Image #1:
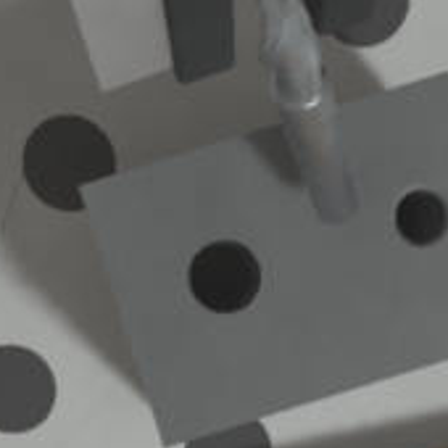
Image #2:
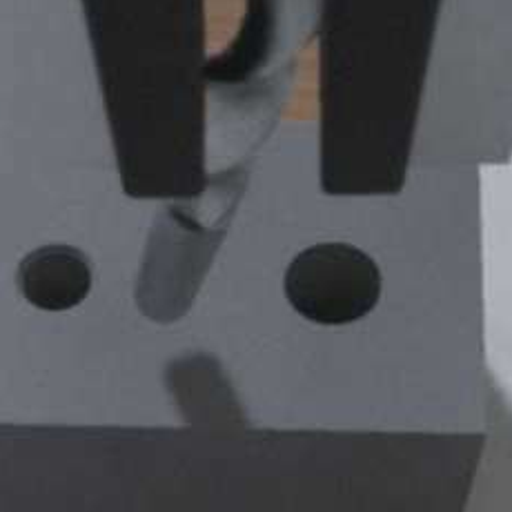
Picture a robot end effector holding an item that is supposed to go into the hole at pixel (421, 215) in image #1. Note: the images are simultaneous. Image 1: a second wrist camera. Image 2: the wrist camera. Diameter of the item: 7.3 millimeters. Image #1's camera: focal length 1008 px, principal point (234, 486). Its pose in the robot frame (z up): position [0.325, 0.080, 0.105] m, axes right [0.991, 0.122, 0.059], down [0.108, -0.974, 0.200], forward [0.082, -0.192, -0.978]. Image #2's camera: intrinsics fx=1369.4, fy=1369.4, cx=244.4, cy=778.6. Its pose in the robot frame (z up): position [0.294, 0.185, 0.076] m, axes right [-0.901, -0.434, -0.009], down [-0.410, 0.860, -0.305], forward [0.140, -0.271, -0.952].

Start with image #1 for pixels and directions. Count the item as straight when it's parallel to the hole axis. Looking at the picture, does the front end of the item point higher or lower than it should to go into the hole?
lower
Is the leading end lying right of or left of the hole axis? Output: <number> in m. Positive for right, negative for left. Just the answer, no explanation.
-0.015
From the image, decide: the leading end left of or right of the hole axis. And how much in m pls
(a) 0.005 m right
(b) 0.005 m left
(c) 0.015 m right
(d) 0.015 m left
d
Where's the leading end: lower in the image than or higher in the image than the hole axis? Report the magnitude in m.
Higher, 0.001 m
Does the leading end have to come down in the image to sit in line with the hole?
Yes
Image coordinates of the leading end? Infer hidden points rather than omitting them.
(337, 204)
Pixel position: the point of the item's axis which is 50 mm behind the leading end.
(280, 26)
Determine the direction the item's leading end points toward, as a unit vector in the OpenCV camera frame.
[0.23, 0.13, 0.97]
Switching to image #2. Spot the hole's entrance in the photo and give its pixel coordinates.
(55, 277)
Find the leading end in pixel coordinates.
(162, 293)
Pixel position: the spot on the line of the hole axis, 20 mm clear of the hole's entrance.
(30, 158)
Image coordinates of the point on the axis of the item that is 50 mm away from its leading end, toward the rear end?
(220, 143)
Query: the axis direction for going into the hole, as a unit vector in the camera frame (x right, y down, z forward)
[0.01, 0.30, 0.95]
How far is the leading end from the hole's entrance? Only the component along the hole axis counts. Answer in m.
0.005 m
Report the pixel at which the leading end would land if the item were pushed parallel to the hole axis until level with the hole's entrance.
(165, 318)
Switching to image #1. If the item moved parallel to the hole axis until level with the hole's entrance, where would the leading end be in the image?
(332, 206)
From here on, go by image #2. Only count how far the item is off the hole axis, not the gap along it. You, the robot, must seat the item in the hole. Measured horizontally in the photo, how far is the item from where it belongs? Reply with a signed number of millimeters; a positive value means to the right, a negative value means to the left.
+13 mm
